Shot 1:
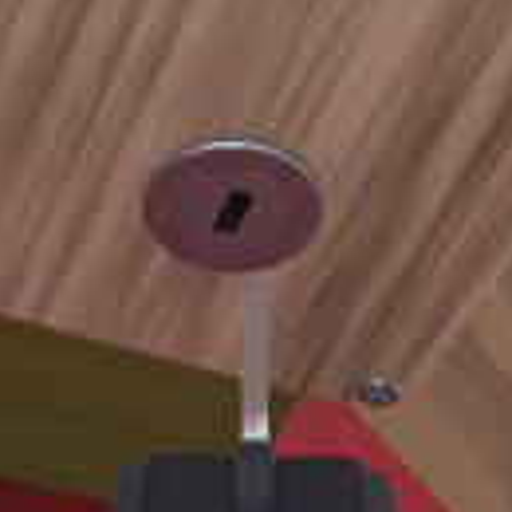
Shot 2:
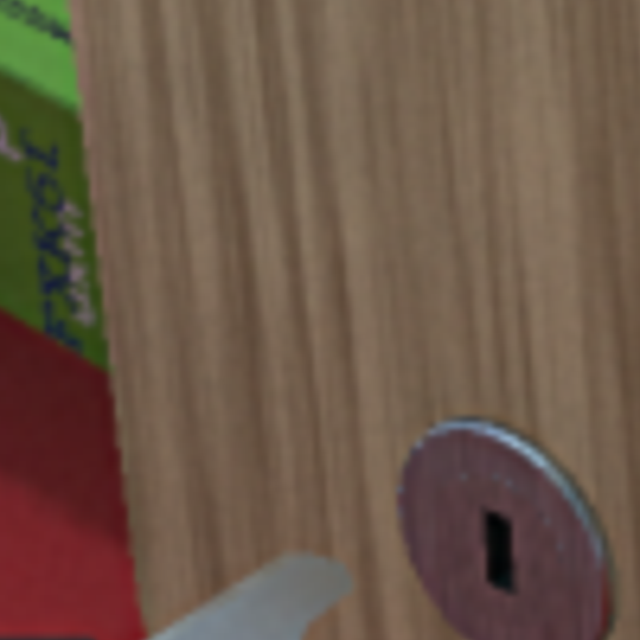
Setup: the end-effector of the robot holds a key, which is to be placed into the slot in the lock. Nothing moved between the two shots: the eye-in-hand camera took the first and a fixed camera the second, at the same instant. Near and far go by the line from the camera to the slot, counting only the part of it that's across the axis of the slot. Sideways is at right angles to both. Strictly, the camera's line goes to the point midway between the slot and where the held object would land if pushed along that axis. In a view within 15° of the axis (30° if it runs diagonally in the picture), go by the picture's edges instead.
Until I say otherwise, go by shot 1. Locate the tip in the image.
x=256, y=290
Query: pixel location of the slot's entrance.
x=233, y=212
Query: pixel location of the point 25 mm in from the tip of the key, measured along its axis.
x=253, y=481
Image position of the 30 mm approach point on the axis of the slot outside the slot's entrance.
x=228, y=423
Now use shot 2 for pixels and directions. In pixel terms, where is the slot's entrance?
x=499, y=551
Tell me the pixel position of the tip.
x=338, y=576
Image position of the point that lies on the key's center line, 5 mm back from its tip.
x=290, y=607
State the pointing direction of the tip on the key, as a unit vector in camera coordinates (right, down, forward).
[0.61, -0.38, 0.69]
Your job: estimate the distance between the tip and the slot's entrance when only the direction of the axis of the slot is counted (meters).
0.0171 m
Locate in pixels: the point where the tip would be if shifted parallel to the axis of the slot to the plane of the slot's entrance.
x=496, y=473
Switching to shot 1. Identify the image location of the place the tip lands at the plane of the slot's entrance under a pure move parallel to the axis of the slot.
x=258, y=172
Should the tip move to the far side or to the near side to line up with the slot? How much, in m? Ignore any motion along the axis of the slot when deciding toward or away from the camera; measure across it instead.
far side, 0.0060 m
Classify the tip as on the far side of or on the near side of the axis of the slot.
near side
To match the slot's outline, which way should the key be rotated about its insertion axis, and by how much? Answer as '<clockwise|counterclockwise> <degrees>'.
clockwise 21
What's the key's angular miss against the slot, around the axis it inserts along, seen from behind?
21 degrees counterclockwise
